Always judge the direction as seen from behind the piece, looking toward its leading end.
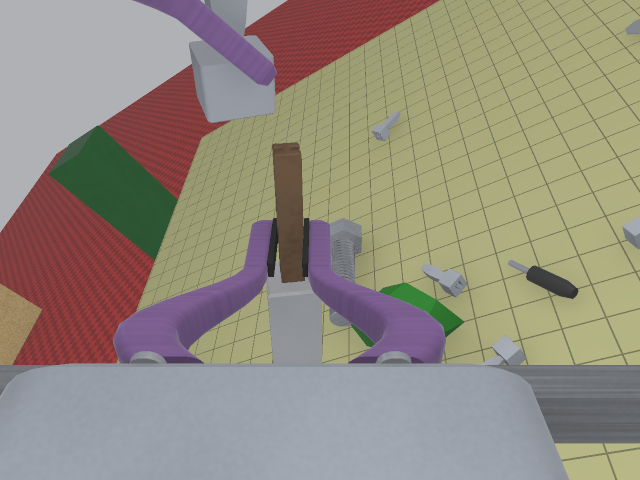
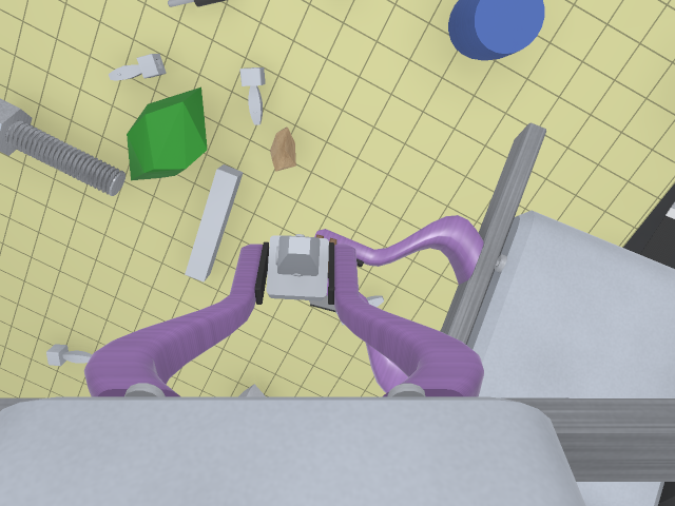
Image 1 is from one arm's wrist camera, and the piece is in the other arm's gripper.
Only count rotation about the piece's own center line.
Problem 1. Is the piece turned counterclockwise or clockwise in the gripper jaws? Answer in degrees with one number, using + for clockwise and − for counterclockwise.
2

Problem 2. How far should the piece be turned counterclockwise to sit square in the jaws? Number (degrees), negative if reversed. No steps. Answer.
2
